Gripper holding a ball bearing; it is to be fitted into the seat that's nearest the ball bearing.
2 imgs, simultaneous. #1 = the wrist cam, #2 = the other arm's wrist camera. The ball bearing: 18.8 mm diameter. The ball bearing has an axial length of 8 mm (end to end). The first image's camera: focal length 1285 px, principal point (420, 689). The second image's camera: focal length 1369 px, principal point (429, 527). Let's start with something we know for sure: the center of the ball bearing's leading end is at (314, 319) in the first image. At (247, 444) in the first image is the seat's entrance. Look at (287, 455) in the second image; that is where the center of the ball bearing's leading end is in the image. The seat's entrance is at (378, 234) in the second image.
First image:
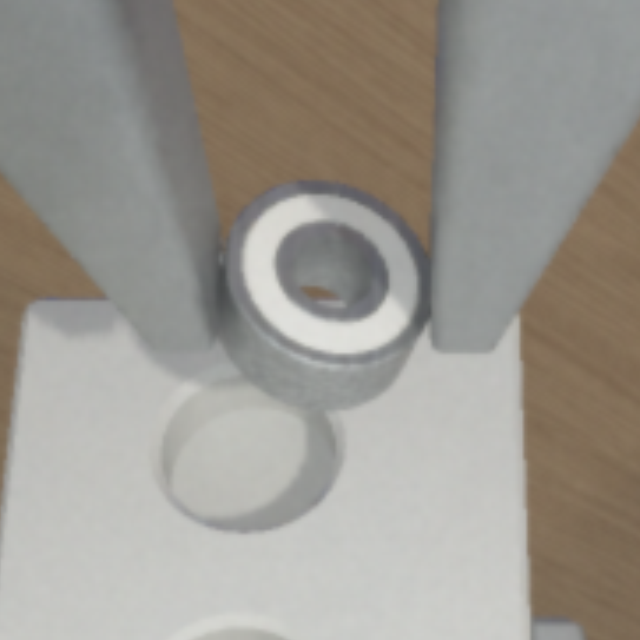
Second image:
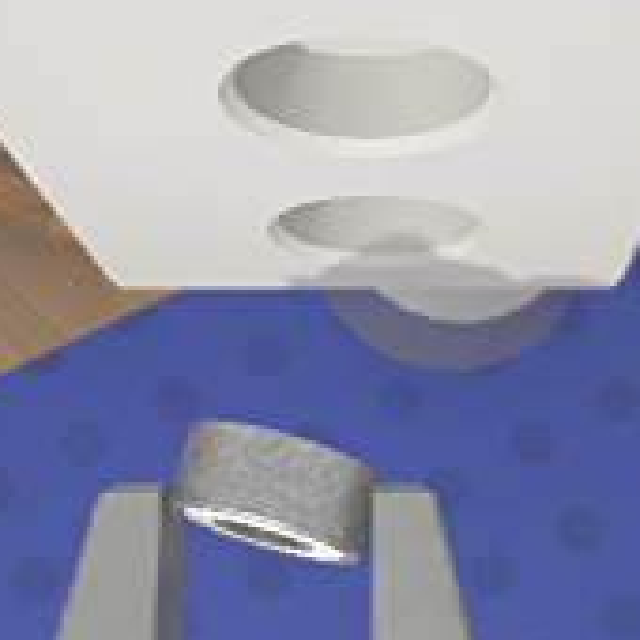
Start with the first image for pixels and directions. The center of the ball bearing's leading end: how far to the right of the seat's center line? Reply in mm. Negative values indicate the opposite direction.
8.7
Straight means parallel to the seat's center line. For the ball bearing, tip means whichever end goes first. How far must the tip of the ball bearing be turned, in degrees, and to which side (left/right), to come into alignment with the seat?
14.2 degrees, right
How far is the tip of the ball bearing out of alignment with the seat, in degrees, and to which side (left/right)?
14.2 degrees, left
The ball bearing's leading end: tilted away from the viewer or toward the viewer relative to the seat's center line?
away
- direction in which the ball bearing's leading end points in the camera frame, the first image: [-0.27, 0.26, 0.93]
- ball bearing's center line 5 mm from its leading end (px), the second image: (272, 504)
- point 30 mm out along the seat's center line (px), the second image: (376, 542)
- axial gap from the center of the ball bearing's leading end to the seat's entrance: 21.5 mm
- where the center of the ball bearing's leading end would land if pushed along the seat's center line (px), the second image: (289, 237)
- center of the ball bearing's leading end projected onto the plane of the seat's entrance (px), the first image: (327, 438)
